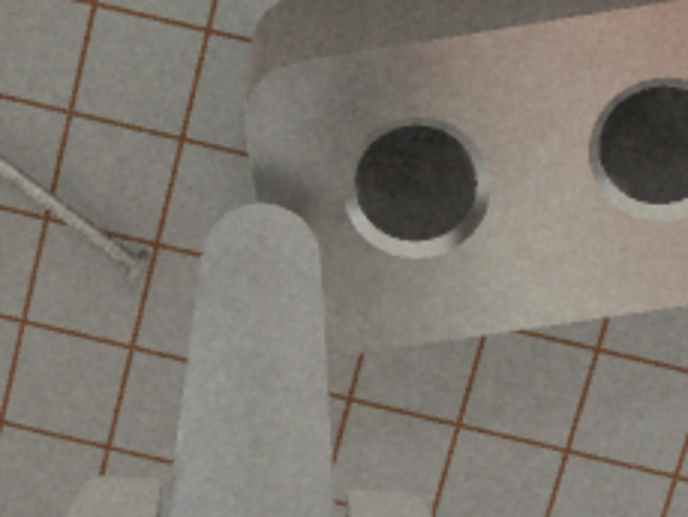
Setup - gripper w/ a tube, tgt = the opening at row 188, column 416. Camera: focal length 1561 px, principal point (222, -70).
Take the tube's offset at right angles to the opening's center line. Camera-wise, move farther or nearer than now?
Nearer
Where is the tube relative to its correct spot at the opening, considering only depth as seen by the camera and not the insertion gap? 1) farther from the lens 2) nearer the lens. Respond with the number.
1
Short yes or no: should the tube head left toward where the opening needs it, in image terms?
No
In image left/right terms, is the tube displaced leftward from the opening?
Yes
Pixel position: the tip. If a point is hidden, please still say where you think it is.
(261, 256)
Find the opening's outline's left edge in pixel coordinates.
(355, 192)
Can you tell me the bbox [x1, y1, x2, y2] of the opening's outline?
[355, 129, 478, 246]
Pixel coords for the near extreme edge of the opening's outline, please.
(412, 129)
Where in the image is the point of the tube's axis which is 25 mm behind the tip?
(257, 351)
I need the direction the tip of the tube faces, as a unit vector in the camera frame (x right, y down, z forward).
[0.04, -0.18, 0.98]
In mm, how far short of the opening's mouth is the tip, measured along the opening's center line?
6.8 mm
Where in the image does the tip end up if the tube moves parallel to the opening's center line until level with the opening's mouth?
(262, 234)
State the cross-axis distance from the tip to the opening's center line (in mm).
19.5 mm
